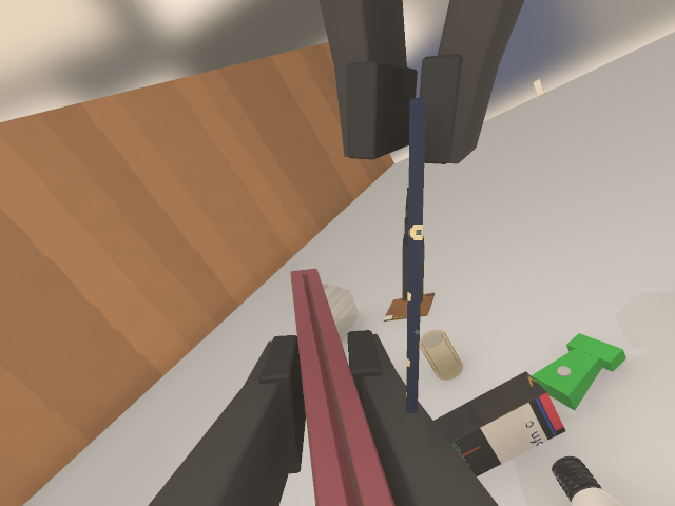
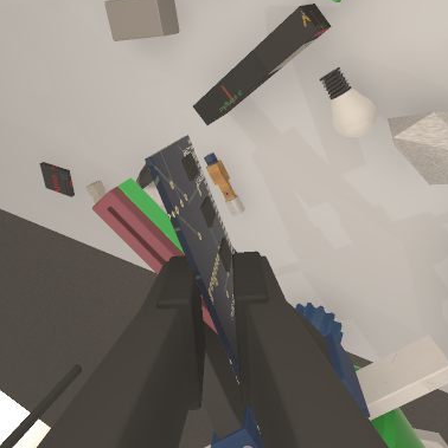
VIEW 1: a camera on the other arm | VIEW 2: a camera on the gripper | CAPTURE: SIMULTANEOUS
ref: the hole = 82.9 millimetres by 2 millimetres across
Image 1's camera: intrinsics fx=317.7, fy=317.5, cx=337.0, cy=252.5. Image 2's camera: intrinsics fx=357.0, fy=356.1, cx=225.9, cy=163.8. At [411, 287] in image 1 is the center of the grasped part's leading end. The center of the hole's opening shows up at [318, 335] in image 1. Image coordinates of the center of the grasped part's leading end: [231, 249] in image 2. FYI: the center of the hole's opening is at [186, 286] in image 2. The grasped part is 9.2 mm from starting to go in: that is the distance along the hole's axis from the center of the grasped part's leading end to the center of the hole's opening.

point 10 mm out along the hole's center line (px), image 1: [315, 300]
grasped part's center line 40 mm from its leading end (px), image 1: [414, 123]
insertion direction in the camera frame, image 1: [0.05, 0.94, 0.33]
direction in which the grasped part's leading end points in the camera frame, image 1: [0.07, 0.94, 0.34]
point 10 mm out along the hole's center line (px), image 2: [181, 300]
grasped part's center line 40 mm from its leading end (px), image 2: [219, 323]
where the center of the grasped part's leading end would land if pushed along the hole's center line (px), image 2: [232, 239]
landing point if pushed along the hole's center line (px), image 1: [410, 317]
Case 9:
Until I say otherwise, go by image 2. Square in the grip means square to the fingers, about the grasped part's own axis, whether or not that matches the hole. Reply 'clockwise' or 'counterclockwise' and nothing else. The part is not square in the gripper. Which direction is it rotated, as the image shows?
counterclockwise
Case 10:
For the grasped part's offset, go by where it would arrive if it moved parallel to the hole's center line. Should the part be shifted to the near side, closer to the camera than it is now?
No
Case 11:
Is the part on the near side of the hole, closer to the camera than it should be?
Yes
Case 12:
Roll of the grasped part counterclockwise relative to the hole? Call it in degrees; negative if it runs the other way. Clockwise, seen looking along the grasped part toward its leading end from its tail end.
-23
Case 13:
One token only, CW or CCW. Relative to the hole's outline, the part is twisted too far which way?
CW
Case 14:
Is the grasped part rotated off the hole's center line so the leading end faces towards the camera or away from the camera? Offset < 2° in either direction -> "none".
none
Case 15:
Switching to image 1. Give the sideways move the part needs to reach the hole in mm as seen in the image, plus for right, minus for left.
-24.3 mm
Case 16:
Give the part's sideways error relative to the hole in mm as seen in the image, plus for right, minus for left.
+24.3 mm
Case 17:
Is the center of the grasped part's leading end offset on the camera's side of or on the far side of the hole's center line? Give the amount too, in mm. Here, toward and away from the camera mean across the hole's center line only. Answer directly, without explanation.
far side, 8.5 mm
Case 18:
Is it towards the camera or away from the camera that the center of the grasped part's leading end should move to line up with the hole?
towards
